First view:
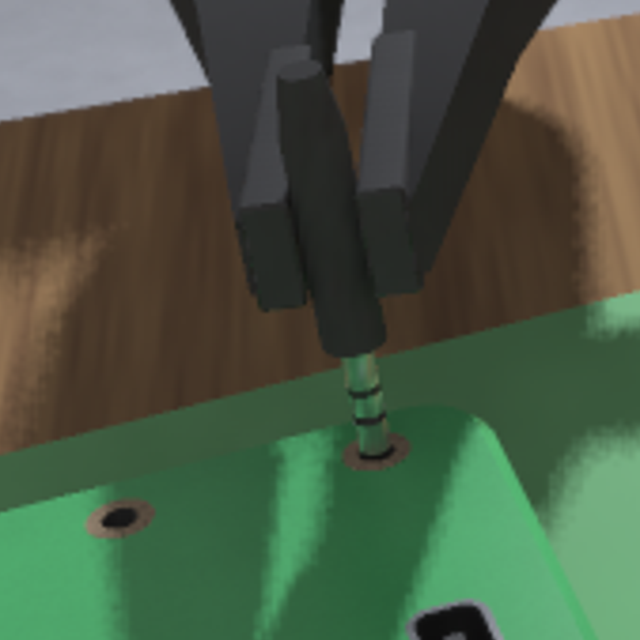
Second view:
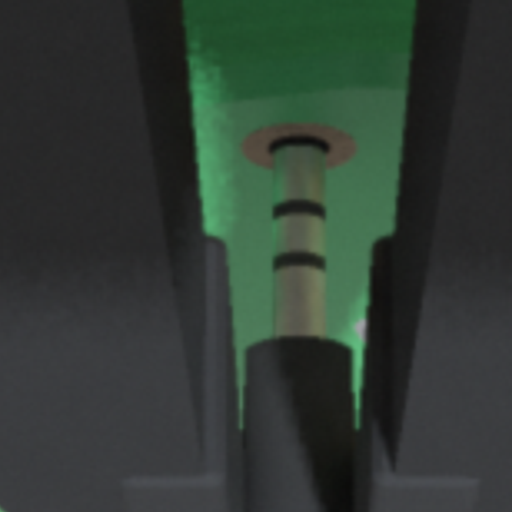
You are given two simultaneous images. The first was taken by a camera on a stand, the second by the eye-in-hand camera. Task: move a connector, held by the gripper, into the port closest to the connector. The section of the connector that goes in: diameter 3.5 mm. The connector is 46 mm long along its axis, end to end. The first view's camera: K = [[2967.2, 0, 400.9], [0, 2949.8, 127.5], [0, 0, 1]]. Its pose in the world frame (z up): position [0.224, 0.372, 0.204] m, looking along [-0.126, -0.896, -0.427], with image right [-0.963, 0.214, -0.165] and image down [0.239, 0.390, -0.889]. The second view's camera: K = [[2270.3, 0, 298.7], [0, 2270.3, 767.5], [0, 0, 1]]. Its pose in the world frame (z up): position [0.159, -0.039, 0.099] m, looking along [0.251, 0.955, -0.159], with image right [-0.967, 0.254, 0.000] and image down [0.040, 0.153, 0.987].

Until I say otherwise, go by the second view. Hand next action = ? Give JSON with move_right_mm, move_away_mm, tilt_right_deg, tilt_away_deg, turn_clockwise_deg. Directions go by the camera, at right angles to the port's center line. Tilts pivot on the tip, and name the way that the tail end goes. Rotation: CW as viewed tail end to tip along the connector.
{"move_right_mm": 0.0, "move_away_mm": 0.1, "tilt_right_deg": 0, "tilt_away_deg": 0, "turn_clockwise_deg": 0}
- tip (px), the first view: (376, 450)
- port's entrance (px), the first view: (376, 451)
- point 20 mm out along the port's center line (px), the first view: (344, 293)
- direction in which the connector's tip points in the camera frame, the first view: [0.17, 0.89, 0.43]
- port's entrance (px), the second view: (299, 147)
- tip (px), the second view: (299, 149)
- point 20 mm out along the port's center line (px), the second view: (299, 441)
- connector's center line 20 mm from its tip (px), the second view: (299, 444)
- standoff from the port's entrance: 0.2 mm
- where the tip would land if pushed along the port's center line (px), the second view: (299, 147)
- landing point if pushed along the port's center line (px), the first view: (376, 451)
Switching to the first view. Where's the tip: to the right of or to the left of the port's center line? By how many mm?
0.0 mm
